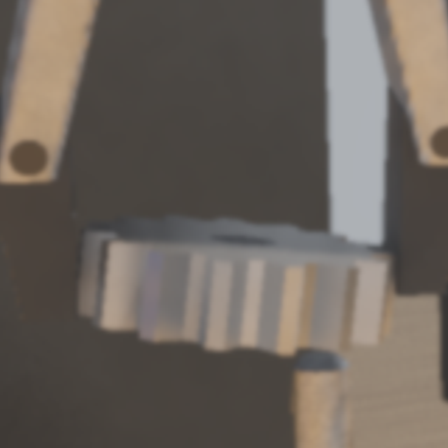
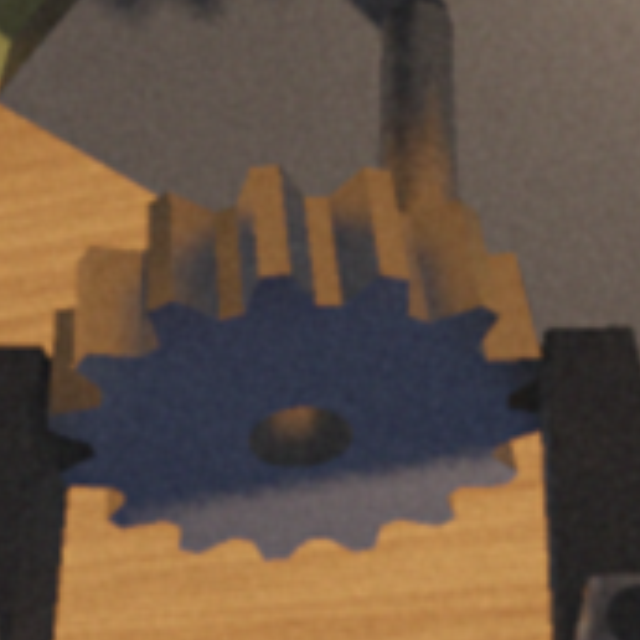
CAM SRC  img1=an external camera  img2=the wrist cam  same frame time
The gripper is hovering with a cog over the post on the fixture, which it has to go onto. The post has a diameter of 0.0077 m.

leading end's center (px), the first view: (234, 319)
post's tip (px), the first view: (320, 354)
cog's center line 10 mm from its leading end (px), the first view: (242, 244)
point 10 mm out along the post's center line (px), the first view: (318, 280)
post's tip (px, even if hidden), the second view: (418, 300)
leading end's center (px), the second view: (290, 336)
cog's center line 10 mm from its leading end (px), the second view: (300, 432)
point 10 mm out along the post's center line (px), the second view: (418, 392)
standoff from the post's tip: 5.1 mm
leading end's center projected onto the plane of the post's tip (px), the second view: (294, 291)
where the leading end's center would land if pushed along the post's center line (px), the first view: (236, 357)

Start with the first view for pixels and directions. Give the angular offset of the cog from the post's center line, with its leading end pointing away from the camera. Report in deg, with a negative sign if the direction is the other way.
-1

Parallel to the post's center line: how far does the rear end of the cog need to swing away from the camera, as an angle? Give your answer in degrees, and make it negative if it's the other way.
-1

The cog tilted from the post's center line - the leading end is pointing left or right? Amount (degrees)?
8° left

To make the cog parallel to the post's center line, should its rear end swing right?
no

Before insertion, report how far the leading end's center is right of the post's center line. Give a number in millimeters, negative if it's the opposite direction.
-11.0
